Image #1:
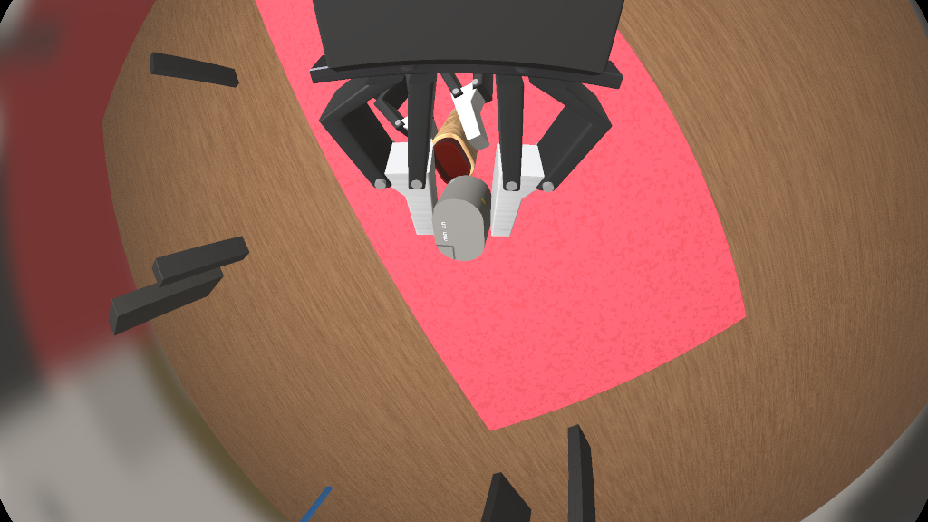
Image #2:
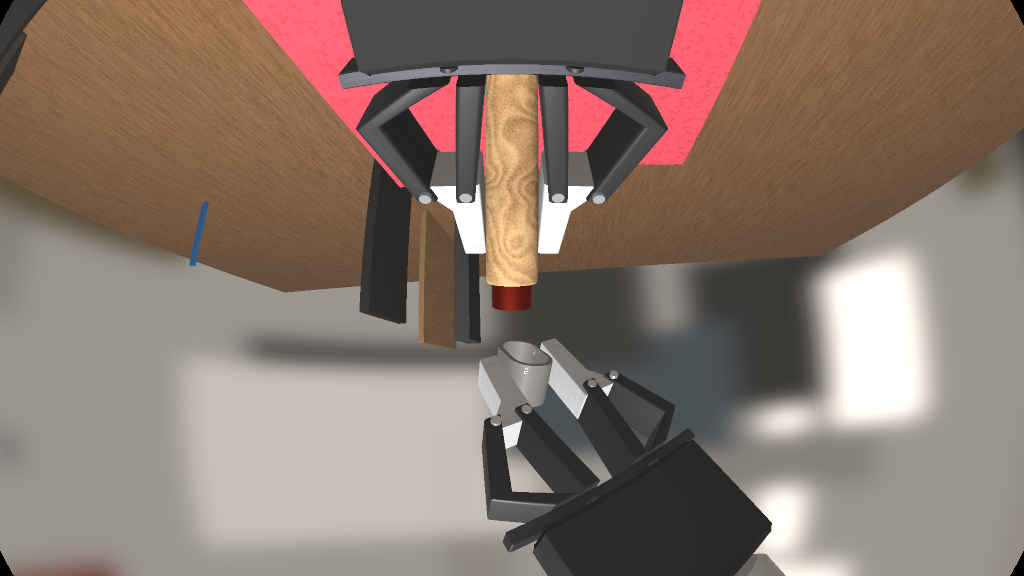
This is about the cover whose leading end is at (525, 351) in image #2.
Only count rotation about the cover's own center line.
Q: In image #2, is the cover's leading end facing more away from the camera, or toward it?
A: toward

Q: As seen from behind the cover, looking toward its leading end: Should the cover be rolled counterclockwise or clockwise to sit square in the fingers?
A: clockwise
